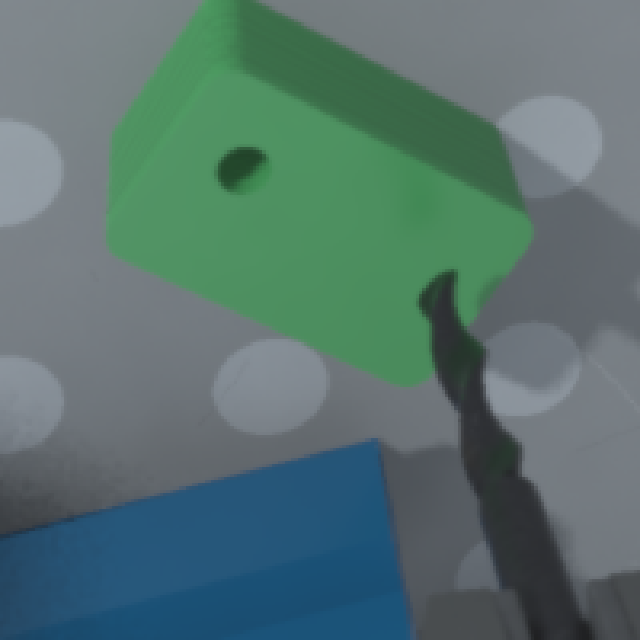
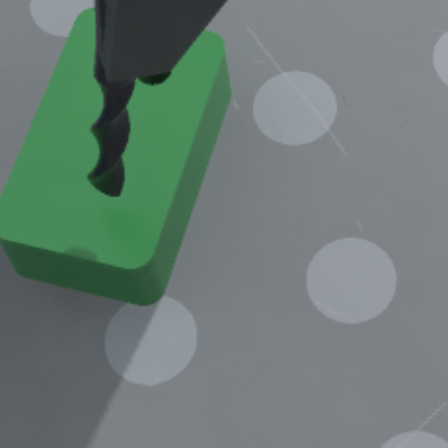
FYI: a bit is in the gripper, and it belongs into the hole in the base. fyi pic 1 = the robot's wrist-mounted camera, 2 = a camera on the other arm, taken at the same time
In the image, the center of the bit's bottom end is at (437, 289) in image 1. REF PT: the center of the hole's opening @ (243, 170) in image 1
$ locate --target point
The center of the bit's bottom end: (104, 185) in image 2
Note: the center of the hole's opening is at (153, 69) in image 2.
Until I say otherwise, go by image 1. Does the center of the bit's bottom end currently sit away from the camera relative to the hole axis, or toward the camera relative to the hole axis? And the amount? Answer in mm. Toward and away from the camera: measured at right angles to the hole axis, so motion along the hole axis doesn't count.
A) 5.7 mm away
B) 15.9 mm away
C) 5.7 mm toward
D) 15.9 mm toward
B
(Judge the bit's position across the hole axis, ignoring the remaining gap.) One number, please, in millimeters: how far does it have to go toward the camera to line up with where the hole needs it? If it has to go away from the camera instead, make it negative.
+15.9 mm
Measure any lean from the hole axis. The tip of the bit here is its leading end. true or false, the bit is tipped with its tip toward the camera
false
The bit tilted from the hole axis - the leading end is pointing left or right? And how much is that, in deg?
2 degrees left
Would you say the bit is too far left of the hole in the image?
No
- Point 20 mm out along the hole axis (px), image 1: (254, 306)
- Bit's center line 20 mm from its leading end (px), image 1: (476, 405)
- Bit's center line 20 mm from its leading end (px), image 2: (110, 121)
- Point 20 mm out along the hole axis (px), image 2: (138, 6)
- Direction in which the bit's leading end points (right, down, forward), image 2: [-0.19, 0.58, 0.80]
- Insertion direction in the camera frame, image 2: [0.00, 0.54, 0.84]
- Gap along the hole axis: 5.9 mm
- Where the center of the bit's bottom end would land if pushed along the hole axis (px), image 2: (110, 201)
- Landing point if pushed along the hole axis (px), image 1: (428, 251)
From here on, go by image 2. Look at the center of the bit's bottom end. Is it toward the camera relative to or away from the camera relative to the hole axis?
Toward
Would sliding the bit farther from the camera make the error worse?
No
